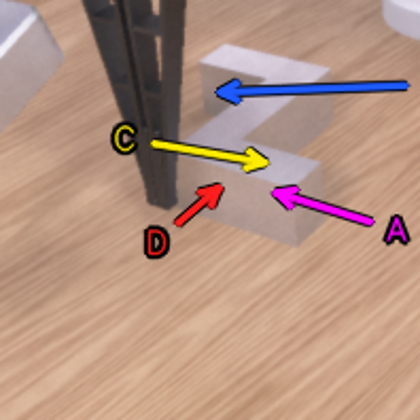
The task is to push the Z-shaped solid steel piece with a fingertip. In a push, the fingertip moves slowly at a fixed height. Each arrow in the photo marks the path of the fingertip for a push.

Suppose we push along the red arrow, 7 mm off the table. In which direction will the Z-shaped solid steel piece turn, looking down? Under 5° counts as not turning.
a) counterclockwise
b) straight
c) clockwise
b
